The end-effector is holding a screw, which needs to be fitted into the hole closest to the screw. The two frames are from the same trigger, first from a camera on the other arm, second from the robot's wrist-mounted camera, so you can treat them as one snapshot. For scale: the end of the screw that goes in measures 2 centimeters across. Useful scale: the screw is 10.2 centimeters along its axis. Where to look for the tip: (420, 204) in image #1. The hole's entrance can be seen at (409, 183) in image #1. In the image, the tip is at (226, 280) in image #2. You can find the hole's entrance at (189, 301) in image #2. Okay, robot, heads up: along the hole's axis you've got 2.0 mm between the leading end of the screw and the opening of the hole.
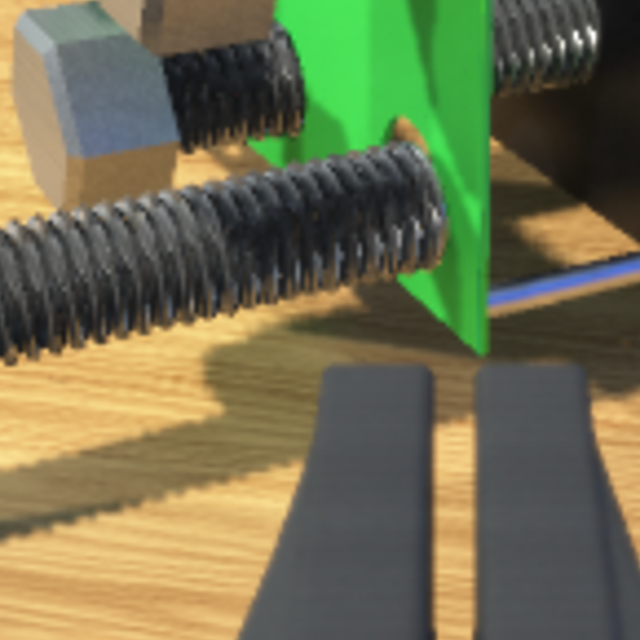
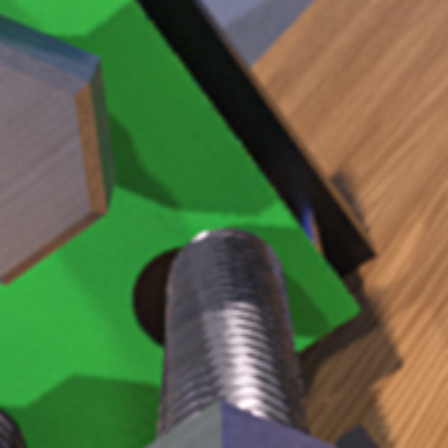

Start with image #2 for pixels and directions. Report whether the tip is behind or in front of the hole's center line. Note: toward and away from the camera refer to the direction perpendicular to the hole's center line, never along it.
In front
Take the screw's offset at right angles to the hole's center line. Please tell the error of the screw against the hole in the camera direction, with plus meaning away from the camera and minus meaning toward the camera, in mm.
-4.8 mm
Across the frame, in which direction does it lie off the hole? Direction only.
right
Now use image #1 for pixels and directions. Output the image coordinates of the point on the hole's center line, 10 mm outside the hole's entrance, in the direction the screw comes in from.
(349, 195)
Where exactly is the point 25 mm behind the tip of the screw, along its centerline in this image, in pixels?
(266, 238)
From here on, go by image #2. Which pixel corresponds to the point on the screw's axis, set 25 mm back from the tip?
(228, 337)
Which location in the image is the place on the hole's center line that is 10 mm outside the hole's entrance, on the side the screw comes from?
(188, 324)
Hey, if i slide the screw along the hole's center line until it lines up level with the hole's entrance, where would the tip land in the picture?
(226, 276)
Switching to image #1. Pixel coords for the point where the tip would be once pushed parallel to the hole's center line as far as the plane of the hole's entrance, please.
(432, 202)
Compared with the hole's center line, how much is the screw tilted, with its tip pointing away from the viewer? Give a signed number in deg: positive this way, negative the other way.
1
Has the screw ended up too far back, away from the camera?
No
